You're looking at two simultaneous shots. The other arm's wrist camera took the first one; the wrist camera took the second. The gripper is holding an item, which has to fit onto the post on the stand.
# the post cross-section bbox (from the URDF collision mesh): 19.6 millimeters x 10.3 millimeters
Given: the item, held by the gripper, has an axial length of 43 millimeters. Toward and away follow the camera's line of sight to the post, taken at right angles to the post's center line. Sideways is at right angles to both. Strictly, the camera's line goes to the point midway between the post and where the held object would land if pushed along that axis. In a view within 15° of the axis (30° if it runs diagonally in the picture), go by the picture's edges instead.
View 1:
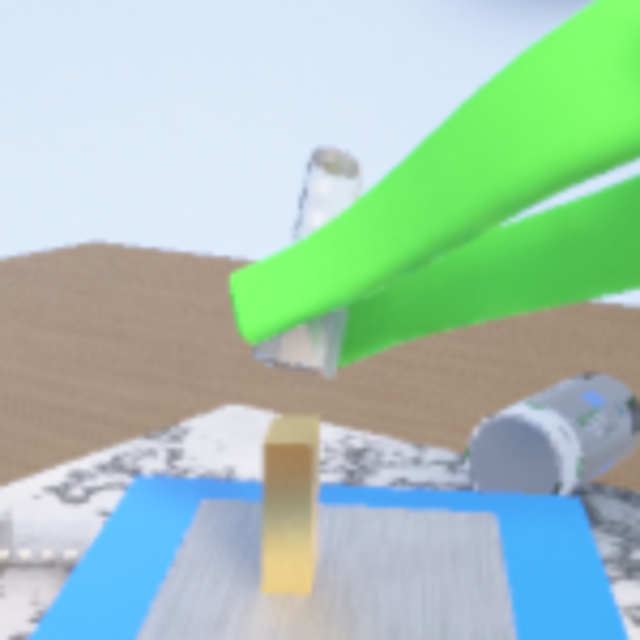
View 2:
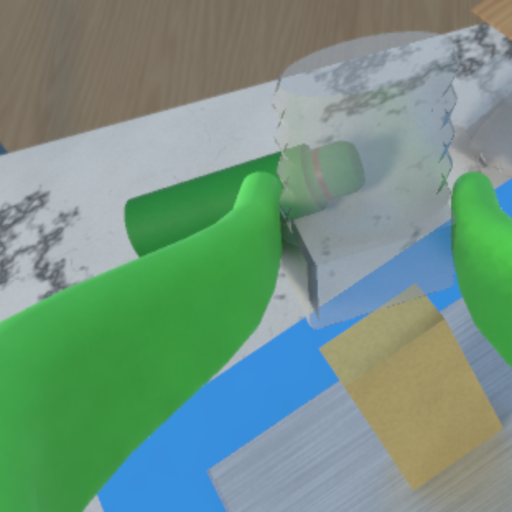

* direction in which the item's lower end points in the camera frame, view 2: [0.00, 0.70, 0.72]
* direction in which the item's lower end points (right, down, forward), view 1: [-0.20, 0.98, 0.06]
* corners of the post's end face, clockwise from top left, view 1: (273, 415), (320, 417), (313, 445), (262, 442)
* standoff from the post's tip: 13 mm
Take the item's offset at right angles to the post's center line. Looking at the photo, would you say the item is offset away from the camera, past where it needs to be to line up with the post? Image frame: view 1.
Yes
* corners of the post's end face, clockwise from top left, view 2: (318, 348), (415, 282), (444, 318), (344, 387)
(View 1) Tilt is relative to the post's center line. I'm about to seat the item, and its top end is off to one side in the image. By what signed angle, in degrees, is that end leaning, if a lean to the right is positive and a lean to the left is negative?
11°
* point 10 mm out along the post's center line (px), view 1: (293, 383)
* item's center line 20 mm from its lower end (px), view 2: (367, 185)
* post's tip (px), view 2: (380, 333)
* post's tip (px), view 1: (292, 429)
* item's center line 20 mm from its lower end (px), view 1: (314, 272)
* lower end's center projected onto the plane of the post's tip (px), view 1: (293, 425)
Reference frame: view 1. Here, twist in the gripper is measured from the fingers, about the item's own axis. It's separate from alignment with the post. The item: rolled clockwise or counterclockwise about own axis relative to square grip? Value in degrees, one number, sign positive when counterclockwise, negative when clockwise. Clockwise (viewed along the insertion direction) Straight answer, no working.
22
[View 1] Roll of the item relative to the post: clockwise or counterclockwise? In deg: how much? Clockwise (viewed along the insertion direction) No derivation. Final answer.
5° clockwise
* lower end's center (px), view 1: (294, 367)
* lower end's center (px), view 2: (367, 276)
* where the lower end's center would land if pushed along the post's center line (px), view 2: (394, 323)
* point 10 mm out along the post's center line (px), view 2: (358, 297)
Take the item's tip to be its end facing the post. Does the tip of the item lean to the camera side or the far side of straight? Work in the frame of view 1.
It leans to the camera side, by 18°.
